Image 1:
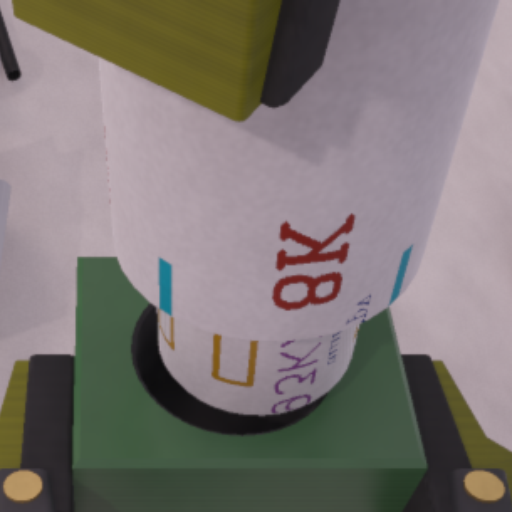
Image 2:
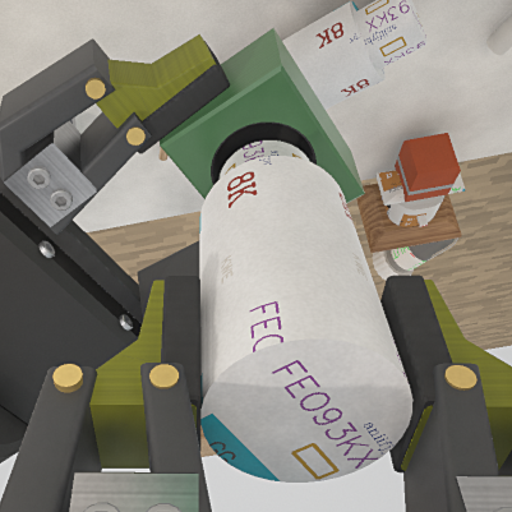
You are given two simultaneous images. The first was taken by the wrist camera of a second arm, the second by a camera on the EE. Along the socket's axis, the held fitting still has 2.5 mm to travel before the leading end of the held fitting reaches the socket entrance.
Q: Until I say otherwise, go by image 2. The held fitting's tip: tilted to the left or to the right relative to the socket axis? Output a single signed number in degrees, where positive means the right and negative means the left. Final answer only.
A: -1

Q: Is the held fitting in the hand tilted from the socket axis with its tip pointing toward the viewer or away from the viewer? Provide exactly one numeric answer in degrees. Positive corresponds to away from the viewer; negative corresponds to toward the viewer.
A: 5

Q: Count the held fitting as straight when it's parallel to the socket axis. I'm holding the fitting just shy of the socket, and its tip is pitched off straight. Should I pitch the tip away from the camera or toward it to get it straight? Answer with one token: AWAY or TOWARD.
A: TOWARD

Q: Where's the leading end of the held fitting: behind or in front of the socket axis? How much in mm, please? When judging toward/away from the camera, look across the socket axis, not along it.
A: behind, 2.4 mm

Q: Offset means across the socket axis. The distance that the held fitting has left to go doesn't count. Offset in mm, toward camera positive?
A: -2.4 mm
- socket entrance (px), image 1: (233, 349)
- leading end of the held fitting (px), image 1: (253, 342)
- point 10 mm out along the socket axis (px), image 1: (243, 298)
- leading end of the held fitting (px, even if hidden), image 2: (265, 183)
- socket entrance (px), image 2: (263, 170)
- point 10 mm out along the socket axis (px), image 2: (266, 192)
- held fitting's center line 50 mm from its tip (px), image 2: (286, 305)
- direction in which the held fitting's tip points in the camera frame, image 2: [0.03, -0.63, 0.78]
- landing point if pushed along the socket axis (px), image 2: (265, 177)
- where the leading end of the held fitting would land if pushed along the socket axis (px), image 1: (251, 354)

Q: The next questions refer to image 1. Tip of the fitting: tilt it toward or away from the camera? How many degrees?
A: Away, 2°
